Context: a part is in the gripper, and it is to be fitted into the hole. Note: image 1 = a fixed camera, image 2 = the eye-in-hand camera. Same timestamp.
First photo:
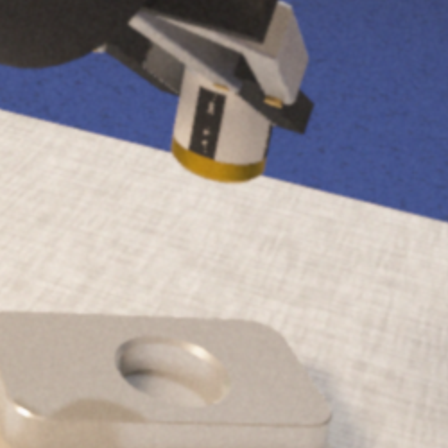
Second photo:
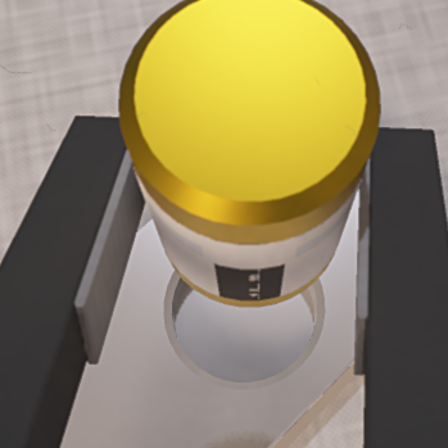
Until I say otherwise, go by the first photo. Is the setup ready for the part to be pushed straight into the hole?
Yes. It's lined up and straight, so push it straight in.
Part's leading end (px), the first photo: (216, 164)
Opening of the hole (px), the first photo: (172, 370)
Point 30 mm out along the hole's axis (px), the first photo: (188, 286)
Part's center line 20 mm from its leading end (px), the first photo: (227, 104)
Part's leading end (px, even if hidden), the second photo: (251, 220)
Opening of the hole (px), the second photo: (245, 307)
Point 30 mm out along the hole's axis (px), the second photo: (245, 279)
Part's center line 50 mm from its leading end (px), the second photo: (251, 92)
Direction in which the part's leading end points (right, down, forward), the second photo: [-0.09, 0.33, 0.94]
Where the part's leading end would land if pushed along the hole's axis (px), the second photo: (249, 305)
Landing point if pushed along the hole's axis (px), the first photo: (175, 370)
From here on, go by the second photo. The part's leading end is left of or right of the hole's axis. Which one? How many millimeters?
Right, 1 mm
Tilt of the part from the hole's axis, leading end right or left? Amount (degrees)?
0°
